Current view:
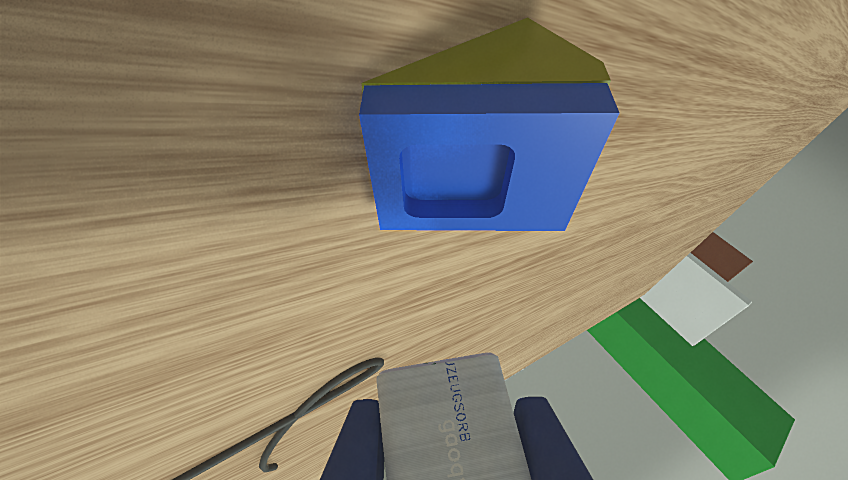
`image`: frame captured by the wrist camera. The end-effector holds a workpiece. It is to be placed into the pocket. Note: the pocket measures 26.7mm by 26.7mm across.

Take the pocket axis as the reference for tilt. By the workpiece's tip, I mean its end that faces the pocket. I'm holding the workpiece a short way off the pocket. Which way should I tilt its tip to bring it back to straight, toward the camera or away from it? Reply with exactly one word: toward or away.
away

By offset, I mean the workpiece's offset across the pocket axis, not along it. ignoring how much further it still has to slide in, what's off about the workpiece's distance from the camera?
it's too far

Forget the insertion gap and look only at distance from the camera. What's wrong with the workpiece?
Too far from the camera.

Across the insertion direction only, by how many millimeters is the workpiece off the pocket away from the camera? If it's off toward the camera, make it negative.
+14 mm

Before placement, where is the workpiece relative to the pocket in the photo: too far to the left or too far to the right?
It's too far to the left.

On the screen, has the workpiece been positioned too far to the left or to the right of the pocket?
It has been positioned too far to the left.

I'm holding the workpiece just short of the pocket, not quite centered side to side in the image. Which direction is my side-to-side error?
Leftward.

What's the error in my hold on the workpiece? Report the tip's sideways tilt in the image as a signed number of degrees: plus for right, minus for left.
-11°

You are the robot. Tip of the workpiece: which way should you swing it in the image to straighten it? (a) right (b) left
a

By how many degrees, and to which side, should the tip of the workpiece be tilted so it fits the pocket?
11° to the right
